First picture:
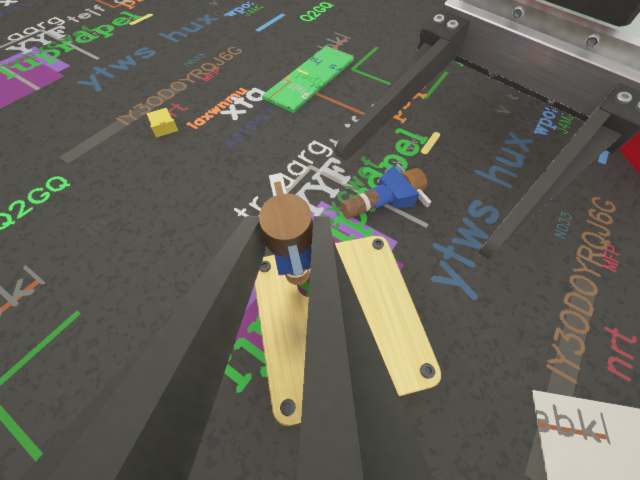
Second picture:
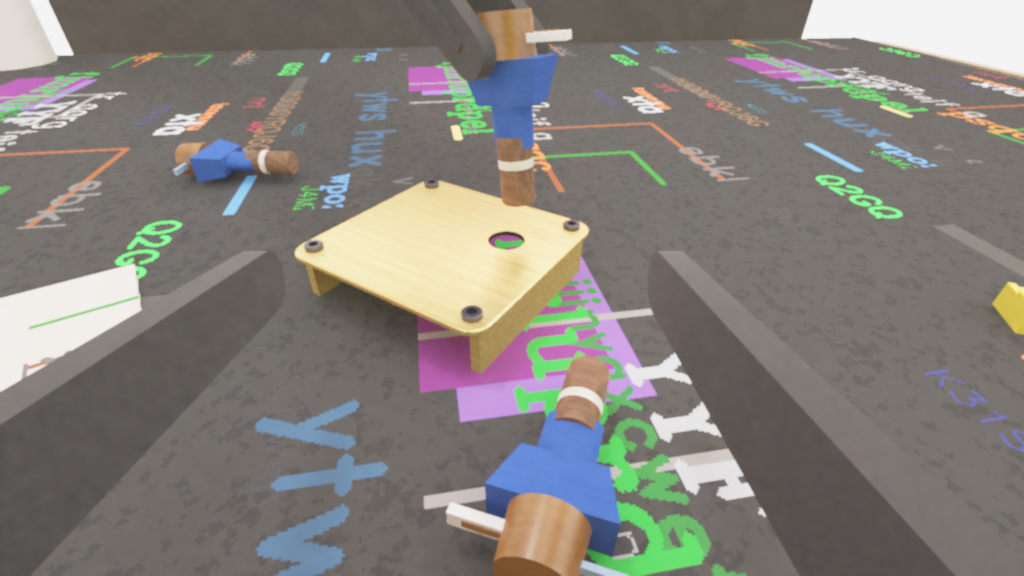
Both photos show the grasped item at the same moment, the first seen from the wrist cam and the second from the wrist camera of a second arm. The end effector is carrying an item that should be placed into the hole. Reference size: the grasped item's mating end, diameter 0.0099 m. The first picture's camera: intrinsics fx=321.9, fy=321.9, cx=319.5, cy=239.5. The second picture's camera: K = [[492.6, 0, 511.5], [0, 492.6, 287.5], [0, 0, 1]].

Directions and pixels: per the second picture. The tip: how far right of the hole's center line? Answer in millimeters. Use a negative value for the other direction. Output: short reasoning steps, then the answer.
Tip at (518, 201), hole at (506, 240)
Gap along the axis ≈ 11.2 mm
Pushed straight in, it lands at (518, 234)
Its miss has a component of 11.7 px right
Scale that way ≈ 3.27 px/mm
Offset = 11.7 / 3.27 = 3.6 mm
Answer: 3.6
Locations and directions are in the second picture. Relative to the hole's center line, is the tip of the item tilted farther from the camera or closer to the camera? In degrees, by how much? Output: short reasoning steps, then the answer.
Tip at (518, 201)
30 mm back along its center line: (510, 93)
If it were straight, that would be at (520, 96)
The difference has a component of 3.7 px farther from the camera
At about 1.02 px/mm, that's 3.7 / 1.02 = 3.6 mm
Its top leans asin(3.6 / 30) = 7° that way, so its tip points closer to the camera
Answer: closer, 7°
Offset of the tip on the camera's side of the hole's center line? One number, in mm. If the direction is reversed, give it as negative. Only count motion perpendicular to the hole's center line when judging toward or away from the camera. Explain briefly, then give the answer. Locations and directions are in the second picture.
The second picture: tip at (518, 201), hole at (506, 240)
The first picture: tip at (297, 273), hole at (310, 284)
Let g be the gap along the axis, d the offset away from the second picture's camera, and s the offset to the right in the second picture
s ≈ 3.6 mm
In the second picture it looks 11.4 mm out along the axis: 0.86 g + 0.5 d - 0.01 s = 11.4
In the first picture it looks 4.7 mm out along the axis: 0.41 g - 0.63 d + 0.66 s = 4.7
Solving: g = 11.2 mm, d = 3.6 mm
Answer: -3.6
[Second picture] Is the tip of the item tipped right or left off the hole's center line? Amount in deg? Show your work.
Tip at (518, 201)
30 mm back along its center line: (510, 93)
If it were straight, that would be at (520, 96)
The difference has a component of 10.4 px left
At about 3.8 px/mm, that's 10.4 / 3.8 = 2.7 mm
Its top leans asin(2.7 / 30) = 5° that way, so its tip points right
Answer: right, 5°
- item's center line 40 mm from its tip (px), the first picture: (288, 231)
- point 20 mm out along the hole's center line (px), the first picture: (309, 263)
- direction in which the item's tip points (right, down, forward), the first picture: [0.00, 0.40, 0.92]
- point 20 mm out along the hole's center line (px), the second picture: (506, 178)
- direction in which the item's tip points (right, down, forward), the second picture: [0.08, 0.87, 0.48]
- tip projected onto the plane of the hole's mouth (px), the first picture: (298, 285)
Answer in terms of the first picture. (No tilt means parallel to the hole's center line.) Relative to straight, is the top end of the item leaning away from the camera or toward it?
It leans 9 degrees toward the camera.
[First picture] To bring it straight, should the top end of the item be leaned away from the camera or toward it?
Lean it 9 degrees away from the camera.
